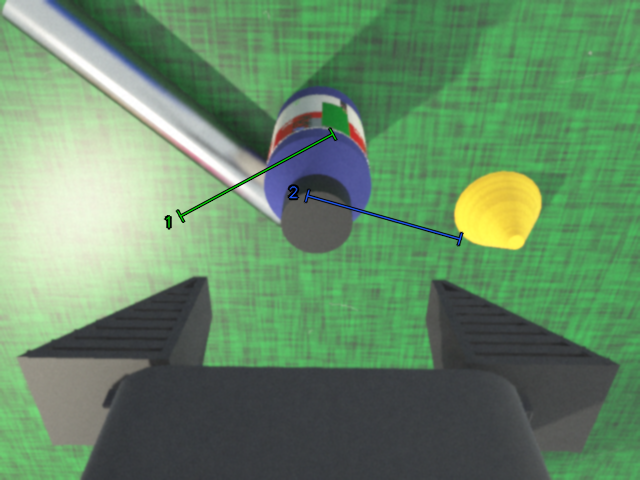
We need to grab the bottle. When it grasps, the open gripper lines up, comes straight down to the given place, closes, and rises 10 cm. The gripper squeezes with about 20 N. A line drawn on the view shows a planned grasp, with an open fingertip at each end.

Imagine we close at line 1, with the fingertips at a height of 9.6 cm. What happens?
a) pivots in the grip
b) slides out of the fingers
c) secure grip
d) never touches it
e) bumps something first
d
